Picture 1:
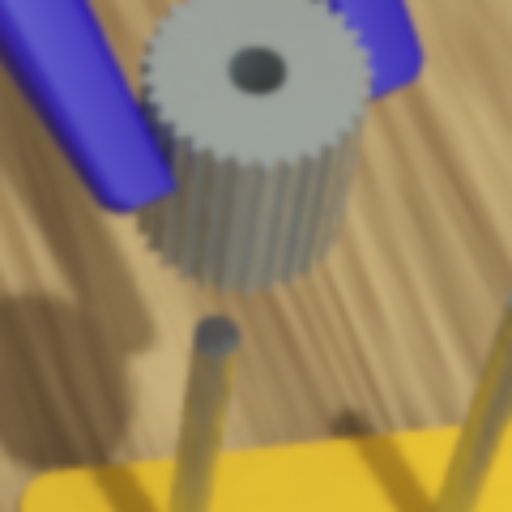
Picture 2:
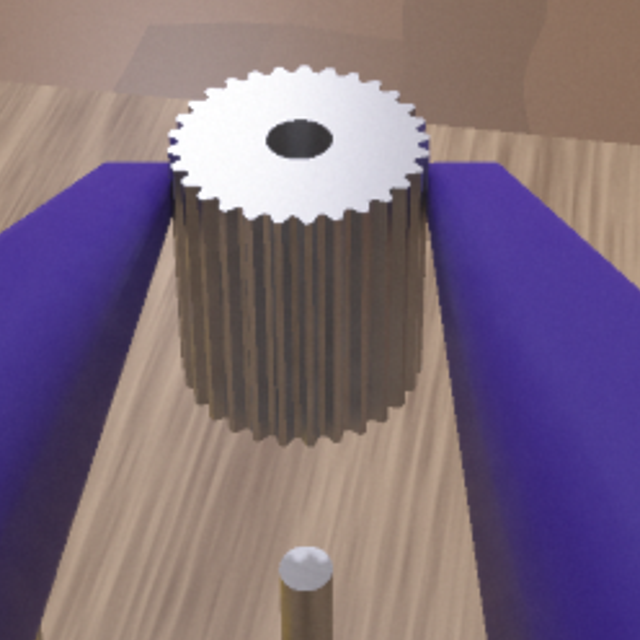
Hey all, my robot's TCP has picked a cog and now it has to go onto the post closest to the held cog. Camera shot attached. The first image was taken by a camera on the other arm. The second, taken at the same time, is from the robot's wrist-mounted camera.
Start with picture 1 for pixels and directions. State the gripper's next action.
It's lined up and straight, so slide it straight on.
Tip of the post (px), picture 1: (217, 335)
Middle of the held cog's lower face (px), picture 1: (237, 203)
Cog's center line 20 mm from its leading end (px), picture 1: (254, 86)
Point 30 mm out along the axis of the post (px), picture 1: (241, 185)
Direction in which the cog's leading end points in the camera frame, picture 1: [-0.03, 0.56, 0.83]
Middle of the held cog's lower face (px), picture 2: (302, 354)
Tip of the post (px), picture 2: (305, 568)
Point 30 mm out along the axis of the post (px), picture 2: (301, 324)
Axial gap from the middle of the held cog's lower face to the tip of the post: 26.7 mm
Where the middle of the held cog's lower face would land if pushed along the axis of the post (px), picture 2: (306, 568)
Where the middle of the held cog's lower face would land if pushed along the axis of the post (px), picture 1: (216, 335)
